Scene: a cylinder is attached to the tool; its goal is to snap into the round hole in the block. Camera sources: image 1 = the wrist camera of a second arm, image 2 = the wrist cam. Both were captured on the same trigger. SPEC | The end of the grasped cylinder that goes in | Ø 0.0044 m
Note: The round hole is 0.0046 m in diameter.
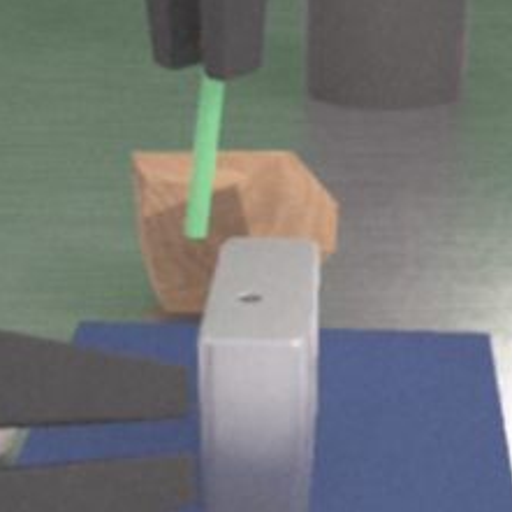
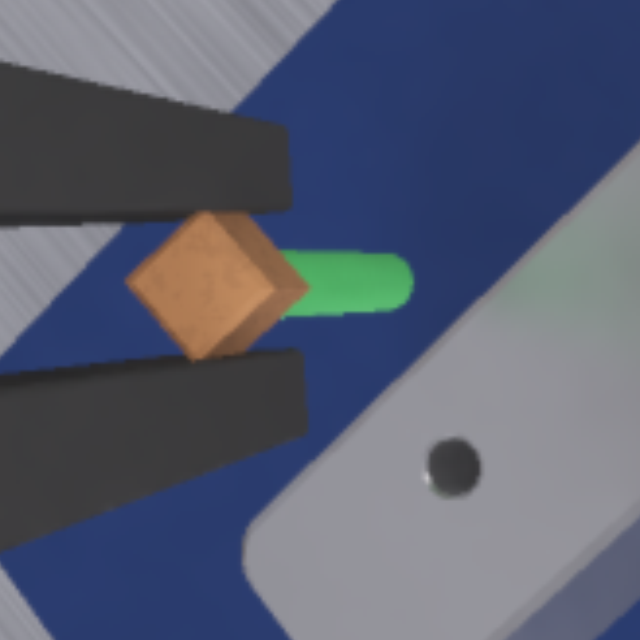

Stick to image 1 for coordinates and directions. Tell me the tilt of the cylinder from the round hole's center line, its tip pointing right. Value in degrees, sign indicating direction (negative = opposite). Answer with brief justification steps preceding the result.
Tip at (194, 234)
30 mm back along its center line: (212, 89)
If it were straight, that would be at (191, 92)
The difference has a component of 19.9 px right
At about 4.98 px/mm, that's 19.9 / 4.98 = 4.0 mm
Its back end leans asin(4.0 / 30) = 8° that way, so its tip points left
=> -8

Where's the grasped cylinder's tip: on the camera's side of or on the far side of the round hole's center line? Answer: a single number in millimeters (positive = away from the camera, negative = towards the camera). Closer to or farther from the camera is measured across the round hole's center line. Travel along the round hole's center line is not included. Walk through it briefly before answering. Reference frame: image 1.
Image 1: tip at (194, 234), round hole at (249, 297)
Image 2: tip at (385, 281), round hole at (451, 467)
Let g be the gap along the axis, d the offset away from image 1's camera, and s the offset to the right in image 1
s ≈ -11.1 mm
In image 1 it looks 13.0 mm out along the axis: 0.92 g + 0.39 d + 0.01 s = 13.0
In image 2 it looks 1.9 mm out along the axis: 0.41 g - 0.76 d - 0.51 s = 1.9
Solving: g = 9.9 mm, d = 10.3 mm
=> 10.3

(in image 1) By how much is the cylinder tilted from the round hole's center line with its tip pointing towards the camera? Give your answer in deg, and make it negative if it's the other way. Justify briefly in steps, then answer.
If it were straight, the cylinder would be seen about 70° from end-on
It's seen about 78° from end-on
Its back end leans 78 - 70 = 8° away from the camera, so its tip points towards the camera
=> 8

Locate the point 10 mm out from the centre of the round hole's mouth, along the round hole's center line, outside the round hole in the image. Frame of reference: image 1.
(249, 251)

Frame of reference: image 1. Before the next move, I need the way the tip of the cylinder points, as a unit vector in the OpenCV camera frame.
[-0.12, 0.96, 0.27]

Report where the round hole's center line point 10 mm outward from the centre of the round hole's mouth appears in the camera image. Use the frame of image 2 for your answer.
(400, 478)

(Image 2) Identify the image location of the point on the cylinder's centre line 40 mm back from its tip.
(231, 284)

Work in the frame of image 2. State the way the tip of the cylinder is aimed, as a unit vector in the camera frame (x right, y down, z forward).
[0.26, 0.07, 0.96]

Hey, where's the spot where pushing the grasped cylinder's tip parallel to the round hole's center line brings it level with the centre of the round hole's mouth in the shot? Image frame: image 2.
(436, 279)

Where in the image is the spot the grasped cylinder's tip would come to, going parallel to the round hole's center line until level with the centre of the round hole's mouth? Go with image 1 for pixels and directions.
(195, 278)

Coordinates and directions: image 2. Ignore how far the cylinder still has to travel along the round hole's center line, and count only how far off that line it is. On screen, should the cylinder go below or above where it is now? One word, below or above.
below
